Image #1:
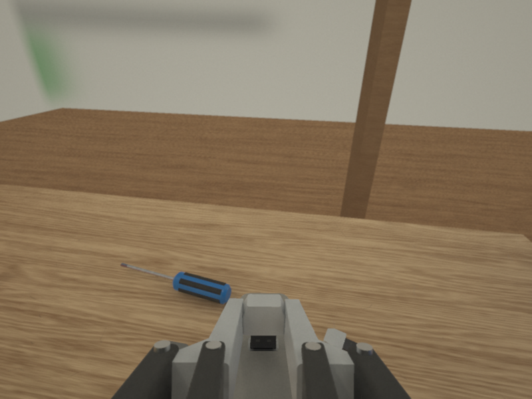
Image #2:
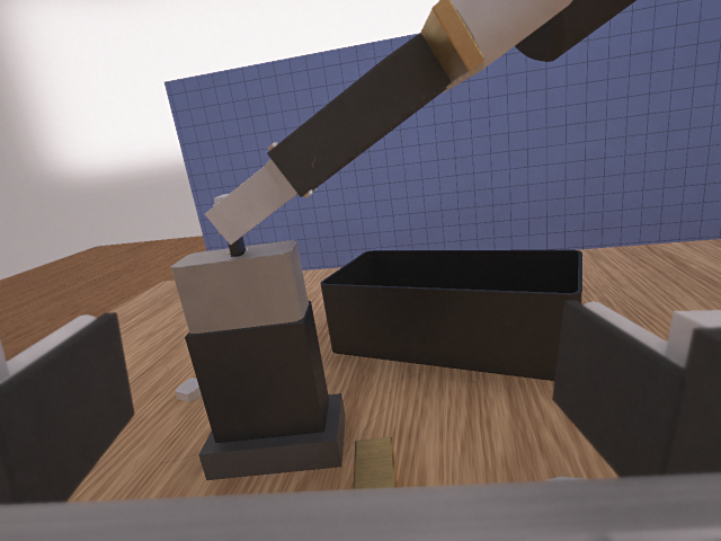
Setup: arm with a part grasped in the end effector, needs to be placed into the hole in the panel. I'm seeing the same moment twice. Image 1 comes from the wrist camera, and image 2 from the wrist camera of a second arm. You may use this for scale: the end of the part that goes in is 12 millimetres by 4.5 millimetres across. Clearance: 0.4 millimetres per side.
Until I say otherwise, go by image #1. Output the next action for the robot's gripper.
It's lined up and straight, so slide it straight in.
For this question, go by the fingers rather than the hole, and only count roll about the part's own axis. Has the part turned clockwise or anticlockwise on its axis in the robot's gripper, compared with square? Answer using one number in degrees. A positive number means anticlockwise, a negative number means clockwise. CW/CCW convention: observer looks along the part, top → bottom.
1
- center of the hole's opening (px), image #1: (263, 343)
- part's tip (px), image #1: (263, 343)
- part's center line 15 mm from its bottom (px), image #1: (263, 323)
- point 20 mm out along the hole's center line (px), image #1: (263, 316)
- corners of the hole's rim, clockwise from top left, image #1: (250, 339), (276, 339), (276, 349), (249, 349)
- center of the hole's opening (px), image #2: (238, 253)
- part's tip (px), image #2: (238, 252)
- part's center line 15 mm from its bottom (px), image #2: (231, 224)
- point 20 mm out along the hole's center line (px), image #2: (229, 215)
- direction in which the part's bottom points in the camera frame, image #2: [0.14, 0.94, 0.30]
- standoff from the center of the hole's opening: 0.2 mm
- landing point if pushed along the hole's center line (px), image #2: (238, 253)
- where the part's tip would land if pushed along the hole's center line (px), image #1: (263, 344)
